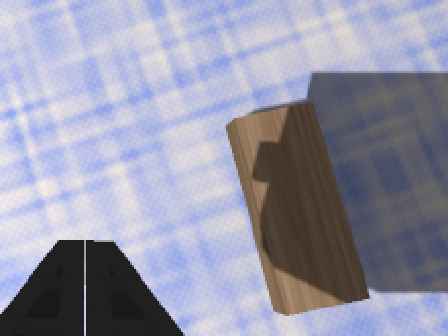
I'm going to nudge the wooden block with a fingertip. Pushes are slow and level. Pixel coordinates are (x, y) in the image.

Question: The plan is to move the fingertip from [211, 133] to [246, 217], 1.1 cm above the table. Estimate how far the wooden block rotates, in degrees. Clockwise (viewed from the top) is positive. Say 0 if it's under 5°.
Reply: 0
